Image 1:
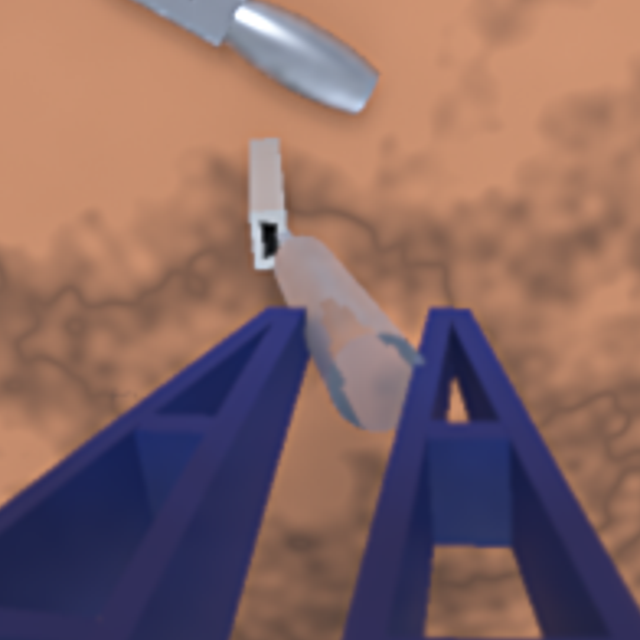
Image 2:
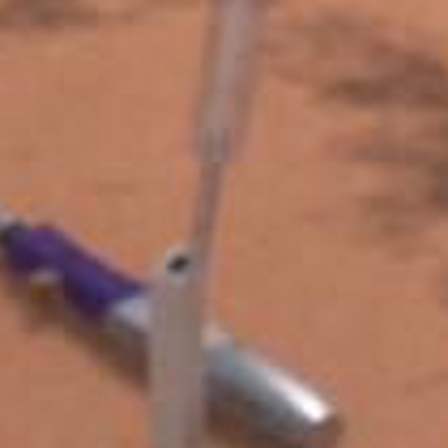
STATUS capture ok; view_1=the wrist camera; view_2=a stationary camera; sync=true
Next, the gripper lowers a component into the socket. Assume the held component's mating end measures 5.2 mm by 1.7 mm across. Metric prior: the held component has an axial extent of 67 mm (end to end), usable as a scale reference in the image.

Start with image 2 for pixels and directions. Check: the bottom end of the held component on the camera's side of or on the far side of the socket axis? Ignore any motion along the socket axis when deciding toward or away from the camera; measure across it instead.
Camera's side
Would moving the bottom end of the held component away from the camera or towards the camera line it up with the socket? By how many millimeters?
Away, 1.7 mm
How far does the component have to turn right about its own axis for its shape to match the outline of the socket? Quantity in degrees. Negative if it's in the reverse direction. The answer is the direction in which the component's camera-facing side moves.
-25.2
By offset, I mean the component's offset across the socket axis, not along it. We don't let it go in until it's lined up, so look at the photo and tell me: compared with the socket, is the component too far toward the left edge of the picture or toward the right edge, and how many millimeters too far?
Toward the right edge, 2.4 mm
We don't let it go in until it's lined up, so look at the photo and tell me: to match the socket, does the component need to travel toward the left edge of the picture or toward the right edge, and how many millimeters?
Toward the left edge, 2.4 mm
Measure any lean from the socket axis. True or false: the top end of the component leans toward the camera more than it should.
False
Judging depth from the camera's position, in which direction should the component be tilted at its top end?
Toward the camera's position
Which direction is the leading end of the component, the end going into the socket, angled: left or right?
left
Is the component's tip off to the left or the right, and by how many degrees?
The left, 8.7°
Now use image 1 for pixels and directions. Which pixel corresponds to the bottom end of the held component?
x=290, y=245
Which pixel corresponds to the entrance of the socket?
x=270, y=239
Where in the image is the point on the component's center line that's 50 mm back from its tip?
x=346, y=333
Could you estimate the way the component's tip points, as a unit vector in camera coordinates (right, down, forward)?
[-0.33, -0.17, 0.93]
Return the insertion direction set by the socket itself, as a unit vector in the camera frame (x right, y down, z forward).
[-0.24, -0.38, 0.89]
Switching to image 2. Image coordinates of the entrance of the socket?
x=178, y=263
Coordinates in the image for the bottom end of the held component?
x=196, y=263
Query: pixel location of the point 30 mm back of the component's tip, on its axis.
x=232, y=48
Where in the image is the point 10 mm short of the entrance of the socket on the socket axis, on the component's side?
x=178, y=196
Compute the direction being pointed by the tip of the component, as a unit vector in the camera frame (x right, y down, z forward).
[-0.17, 0.98, 0.11]
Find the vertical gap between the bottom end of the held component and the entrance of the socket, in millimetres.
0.9 mm
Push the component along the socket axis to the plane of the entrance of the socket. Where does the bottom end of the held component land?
x=196, y=269
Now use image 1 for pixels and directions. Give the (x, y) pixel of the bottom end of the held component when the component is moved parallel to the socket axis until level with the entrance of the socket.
x=290, y=243
